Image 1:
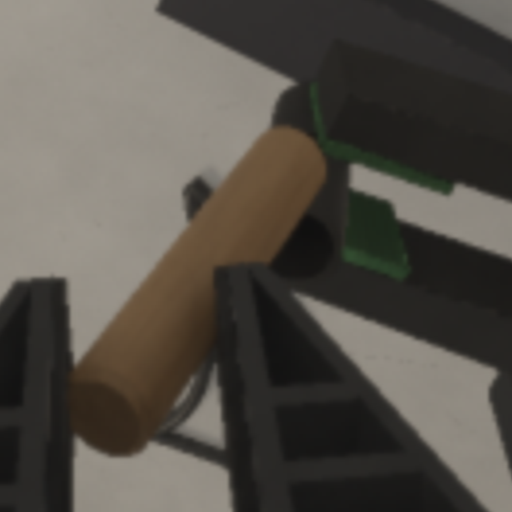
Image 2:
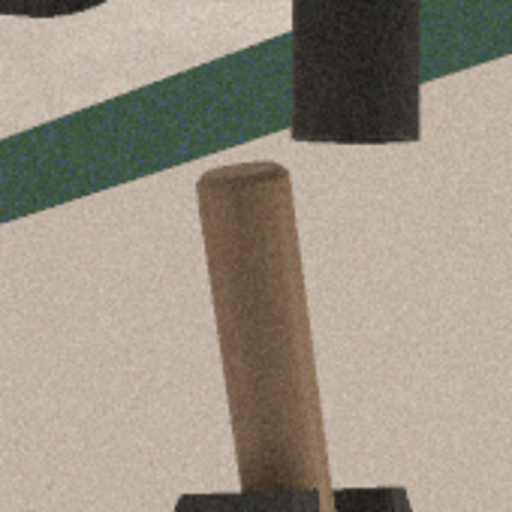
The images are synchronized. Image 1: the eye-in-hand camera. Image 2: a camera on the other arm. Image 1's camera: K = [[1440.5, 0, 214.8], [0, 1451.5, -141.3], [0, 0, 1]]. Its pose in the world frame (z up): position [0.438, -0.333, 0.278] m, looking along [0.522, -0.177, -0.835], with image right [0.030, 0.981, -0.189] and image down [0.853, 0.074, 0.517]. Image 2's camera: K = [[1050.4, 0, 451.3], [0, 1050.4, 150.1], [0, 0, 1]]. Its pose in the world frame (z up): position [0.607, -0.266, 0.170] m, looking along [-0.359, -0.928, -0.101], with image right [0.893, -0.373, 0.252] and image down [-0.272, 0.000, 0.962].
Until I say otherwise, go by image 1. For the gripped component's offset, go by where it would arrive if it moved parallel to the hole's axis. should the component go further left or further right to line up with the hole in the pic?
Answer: further right
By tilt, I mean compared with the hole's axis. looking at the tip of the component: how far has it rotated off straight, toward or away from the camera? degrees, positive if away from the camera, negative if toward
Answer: -2°
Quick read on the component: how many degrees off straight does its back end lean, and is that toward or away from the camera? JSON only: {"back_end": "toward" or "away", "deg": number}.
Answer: {"back_end": "away", "deg": 2}
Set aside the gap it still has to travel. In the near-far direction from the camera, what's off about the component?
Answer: It's too near the camera.
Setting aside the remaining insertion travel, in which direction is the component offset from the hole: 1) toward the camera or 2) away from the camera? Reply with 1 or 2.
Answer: 1
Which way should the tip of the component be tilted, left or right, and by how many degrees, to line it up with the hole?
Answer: Left, 15 degrees
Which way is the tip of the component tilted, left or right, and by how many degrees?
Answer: Right, 15 degrees
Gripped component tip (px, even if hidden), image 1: (290, 159)
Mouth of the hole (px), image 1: (294, 245)
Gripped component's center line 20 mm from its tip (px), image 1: (224, 250)
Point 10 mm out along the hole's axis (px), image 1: (287, 295)
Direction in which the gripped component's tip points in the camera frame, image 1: [0.38, -0.28, 0.88]
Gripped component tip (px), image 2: (241, 169)
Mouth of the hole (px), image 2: (356, 139)
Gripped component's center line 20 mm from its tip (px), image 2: (269, 367)
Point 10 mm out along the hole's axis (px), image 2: (355, 251)
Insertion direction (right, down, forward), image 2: [0.00, -1.00, 0.06]
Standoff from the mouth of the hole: 2.4 mm
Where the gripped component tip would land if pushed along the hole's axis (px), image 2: (241, 143)
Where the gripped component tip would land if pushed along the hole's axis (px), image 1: (292, 149)
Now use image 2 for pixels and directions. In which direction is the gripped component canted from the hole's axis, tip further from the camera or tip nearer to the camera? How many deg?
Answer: 13° nearer
